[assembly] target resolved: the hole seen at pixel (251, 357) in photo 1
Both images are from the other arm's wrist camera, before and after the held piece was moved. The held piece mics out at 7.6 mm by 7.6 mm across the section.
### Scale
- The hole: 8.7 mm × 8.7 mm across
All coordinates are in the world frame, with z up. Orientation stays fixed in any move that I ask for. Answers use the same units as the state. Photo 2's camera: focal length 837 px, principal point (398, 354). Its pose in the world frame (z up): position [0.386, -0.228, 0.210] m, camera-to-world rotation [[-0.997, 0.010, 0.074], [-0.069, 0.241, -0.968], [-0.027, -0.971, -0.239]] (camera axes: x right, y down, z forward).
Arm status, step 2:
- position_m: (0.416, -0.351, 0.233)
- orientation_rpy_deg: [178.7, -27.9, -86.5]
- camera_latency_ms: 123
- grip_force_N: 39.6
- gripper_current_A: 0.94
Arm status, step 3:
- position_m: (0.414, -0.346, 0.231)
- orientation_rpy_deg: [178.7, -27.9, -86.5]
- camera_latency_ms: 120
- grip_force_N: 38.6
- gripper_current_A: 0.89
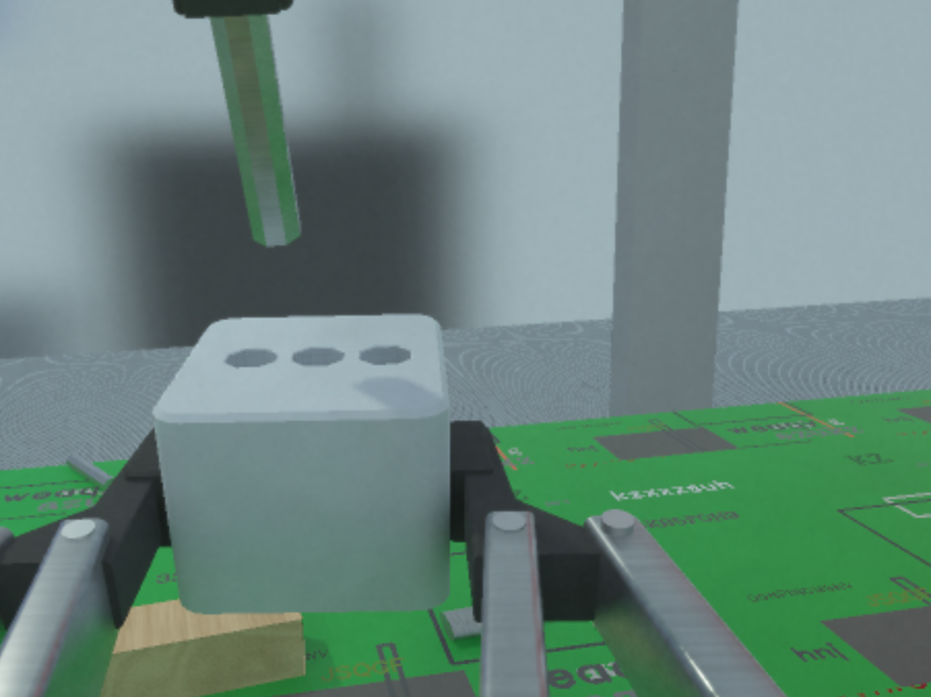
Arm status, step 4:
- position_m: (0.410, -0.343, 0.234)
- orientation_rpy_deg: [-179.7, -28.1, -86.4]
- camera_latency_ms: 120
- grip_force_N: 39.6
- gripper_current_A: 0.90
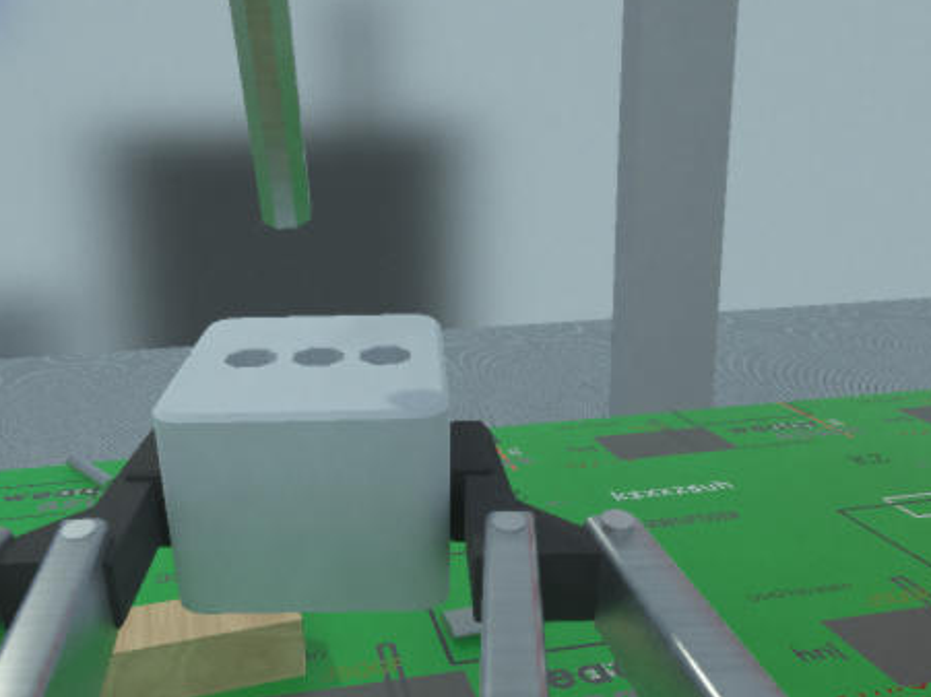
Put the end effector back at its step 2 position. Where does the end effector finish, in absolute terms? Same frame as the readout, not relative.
(0.416, -0.351, 0.233)
